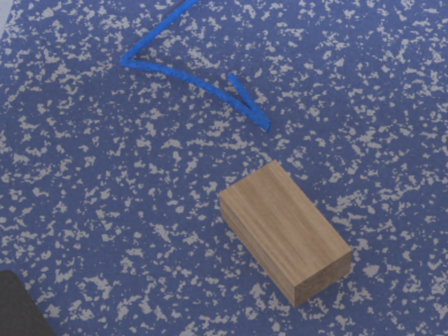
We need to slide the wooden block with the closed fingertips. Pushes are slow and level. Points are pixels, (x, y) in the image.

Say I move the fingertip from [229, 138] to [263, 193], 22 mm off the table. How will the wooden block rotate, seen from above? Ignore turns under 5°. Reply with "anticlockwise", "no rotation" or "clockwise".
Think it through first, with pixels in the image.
In the image, it goes mostly down.
The center of mass is at [284, 232].
The push's line passes through the center of mass.
Pushing down, through the center of mass, slides it with almost no turn.
Answer: no rotation
